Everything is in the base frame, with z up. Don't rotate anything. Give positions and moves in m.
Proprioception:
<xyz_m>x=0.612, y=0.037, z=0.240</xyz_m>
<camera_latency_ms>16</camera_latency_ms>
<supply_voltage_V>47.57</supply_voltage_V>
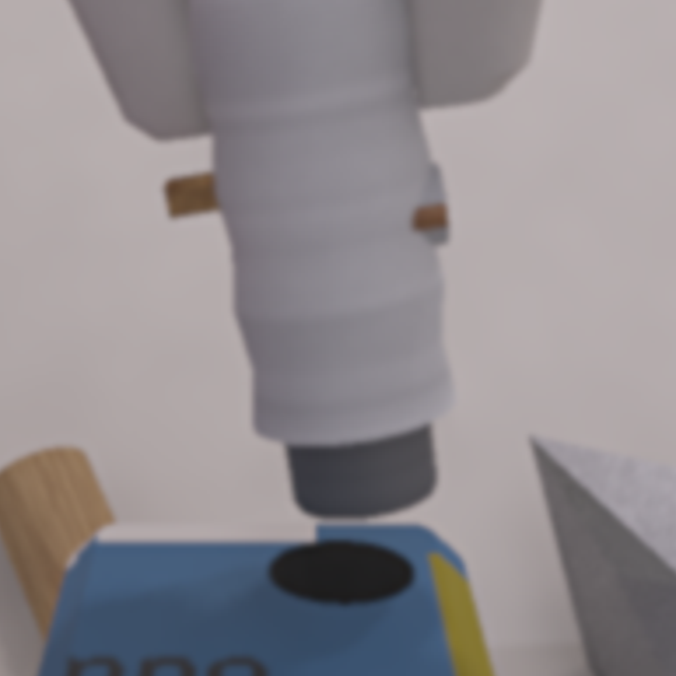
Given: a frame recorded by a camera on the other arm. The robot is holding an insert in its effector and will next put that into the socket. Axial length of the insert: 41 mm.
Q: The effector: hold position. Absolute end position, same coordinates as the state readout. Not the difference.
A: x=0.612, y=0.037, z=0.240
